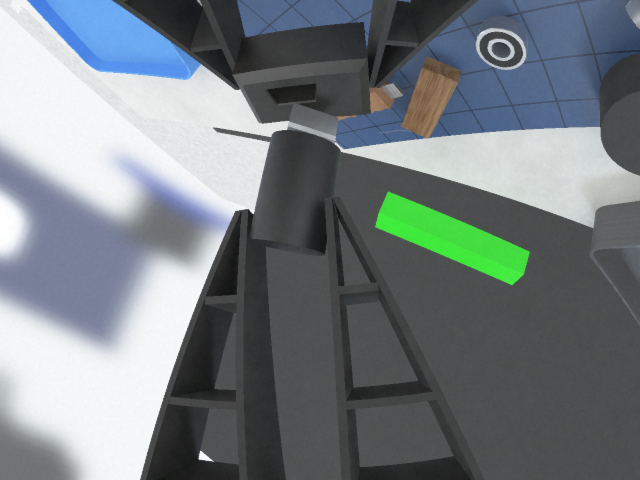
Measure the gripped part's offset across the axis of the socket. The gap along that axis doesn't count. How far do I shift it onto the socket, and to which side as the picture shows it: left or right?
4.9 mm to the left
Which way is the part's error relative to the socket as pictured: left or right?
Right
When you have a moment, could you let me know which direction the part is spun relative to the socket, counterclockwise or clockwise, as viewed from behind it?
Clockwise
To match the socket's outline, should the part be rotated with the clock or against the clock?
against
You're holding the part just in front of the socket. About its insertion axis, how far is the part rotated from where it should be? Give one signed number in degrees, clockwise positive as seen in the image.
+31°
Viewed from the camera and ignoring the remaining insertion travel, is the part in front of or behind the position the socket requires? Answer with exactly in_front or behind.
behind
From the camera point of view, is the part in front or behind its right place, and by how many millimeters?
Behind, 4.3 mm
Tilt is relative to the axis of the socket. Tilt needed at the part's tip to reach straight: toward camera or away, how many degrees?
Away, 6°
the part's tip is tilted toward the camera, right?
yes
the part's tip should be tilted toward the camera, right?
no
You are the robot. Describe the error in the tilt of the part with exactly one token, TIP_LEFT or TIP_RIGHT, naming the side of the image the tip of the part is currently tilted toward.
TIP_RIGHT
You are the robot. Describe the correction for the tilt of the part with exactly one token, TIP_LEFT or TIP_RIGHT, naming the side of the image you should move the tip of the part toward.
TIP_LEFT
